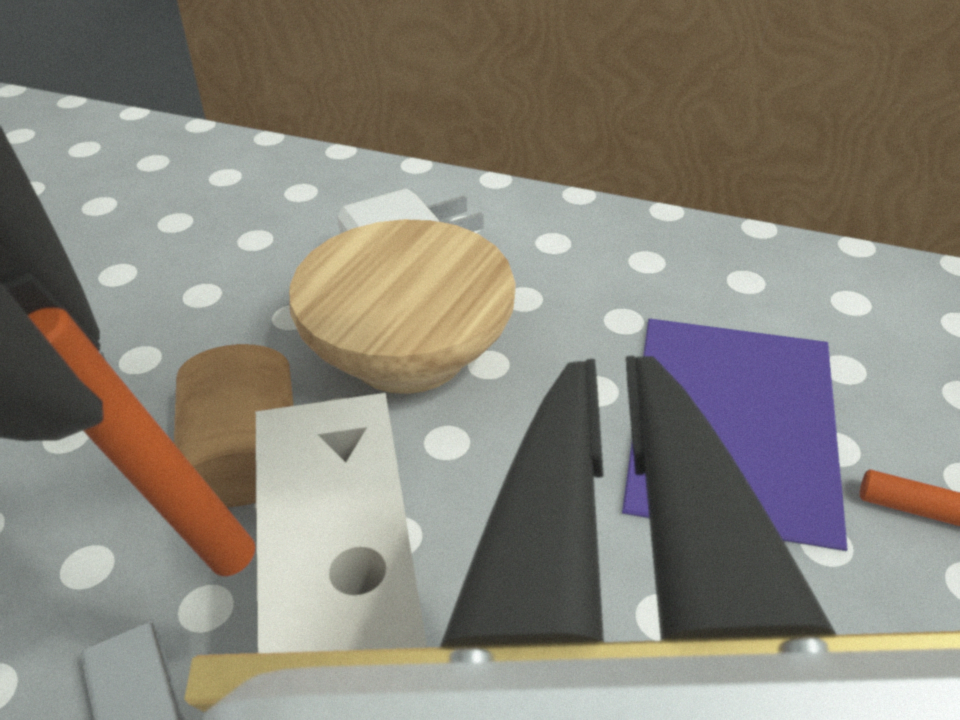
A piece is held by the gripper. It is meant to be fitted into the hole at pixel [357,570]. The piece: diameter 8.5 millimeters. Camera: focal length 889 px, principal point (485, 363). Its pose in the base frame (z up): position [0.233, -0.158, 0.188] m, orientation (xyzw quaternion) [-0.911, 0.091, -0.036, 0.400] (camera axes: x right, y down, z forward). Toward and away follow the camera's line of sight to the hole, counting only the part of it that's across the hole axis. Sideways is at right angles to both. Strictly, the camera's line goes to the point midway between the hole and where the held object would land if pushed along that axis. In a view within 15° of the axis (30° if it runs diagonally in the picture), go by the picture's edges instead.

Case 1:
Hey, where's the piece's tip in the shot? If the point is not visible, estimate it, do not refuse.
(234, 556)

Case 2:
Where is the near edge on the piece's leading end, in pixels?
(237, 572)

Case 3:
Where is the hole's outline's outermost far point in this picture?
(350, 548)

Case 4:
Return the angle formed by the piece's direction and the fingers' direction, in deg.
8°

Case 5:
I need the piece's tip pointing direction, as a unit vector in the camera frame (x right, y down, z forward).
[0.25, 0.67, 0.70]

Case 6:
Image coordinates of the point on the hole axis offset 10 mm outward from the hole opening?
(351, 538)

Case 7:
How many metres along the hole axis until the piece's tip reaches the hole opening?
0.012 m

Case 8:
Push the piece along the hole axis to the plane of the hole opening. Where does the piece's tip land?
(247, 594)

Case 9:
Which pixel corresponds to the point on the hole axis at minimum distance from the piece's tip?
(350, 532)

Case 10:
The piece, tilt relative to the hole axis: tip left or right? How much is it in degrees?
Right, 14°

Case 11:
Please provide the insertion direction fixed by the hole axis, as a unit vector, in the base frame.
[0.00, 0.00, -1.00]

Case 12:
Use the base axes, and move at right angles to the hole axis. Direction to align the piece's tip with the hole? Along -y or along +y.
+y

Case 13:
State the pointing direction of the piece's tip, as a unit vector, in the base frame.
[0.25, 0.02, -0.97]
